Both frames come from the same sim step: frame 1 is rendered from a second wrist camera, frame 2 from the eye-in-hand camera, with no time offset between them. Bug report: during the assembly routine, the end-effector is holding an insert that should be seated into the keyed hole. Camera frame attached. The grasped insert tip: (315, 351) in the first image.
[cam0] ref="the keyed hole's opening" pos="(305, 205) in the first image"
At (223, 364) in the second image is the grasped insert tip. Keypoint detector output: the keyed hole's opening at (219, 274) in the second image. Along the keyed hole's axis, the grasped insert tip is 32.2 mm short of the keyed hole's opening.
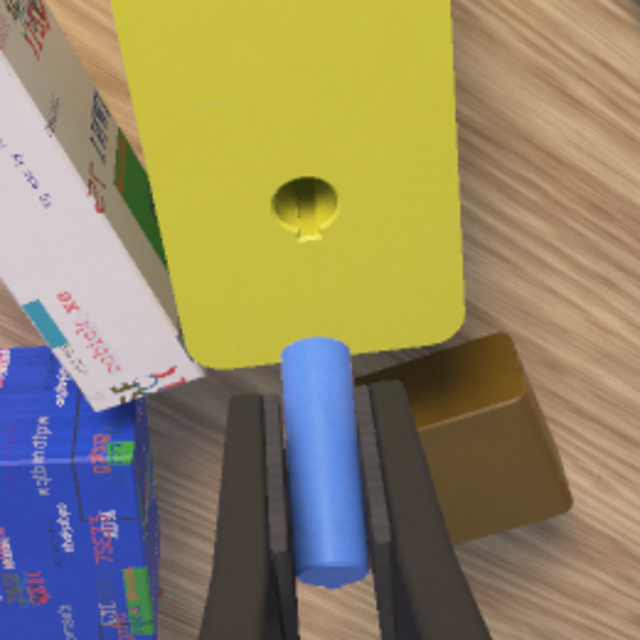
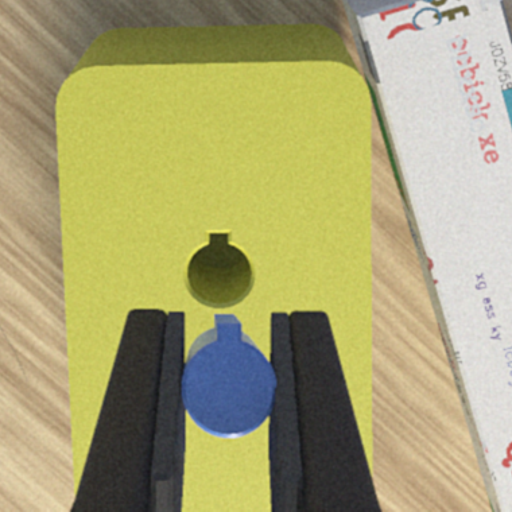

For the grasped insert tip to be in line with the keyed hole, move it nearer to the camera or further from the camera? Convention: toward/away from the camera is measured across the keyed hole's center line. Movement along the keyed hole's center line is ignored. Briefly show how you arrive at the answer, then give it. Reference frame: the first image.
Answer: The first image: leading end at (315, 351), keyed hole at (305, 205)
The second image: leading end at (223, 364), keyed hole at (219, 274)
Let g be the gap along the axis, d the offset away from the first image's camera, and s the offset to the right in the first image
s ≈ -1.0 mm
In the first image it looks 19.9 mm out along the axis: 0.6 g + 0.8 d = 19.9
In the second image it looks 11.0 mm out along the axis: 0.36 g - 0.93 d + 0.04 s = 11.0
Solving: g = 32.3 mm, d = 0.6 mm
Answer: Nearer
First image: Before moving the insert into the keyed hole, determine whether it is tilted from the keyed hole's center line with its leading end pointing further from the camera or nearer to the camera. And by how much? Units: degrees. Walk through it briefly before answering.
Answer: If it were straight, the insert would be seen about 43° from end-on
It's seen about 65° from end-on
Its rear end leans 65 - 43 = 22° further from the camera, so its leading end points nearer to the camera
Answer: 22° nearer
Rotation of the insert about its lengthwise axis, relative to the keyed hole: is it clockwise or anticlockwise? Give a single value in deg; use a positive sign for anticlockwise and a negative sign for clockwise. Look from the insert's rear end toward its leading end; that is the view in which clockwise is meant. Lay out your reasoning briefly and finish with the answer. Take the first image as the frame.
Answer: Across its leading end, its midline runs from (281, 353) to (349, 348)
Matched to the keyed hole, that would run from (281, 354) to (349, 348)
So it's rolled about 2° clockwise
Answer: -2
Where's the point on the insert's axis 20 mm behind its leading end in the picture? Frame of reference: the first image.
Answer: (326, 492)
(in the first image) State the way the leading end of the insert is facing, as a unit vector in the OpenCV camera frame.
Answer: [-0.04, -0.85, 0.53]
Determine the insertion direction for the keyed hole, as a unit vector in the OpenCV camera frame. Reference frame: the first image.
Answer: [-0.03, -0.59, 0.81]
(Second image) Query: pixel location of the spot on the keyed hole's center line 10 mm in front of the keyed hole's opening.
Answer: (218, 300)
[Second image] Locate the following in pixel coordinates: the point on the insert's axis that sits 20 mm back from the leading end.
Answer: (226, 378)
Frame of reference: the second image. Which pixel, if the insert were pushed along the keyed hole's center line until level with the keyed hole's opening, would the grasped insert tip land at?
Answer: (225, 269)
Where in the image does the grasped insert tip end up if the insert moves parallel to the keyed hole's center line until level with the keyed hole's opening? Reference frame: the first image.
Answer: (299, 209)
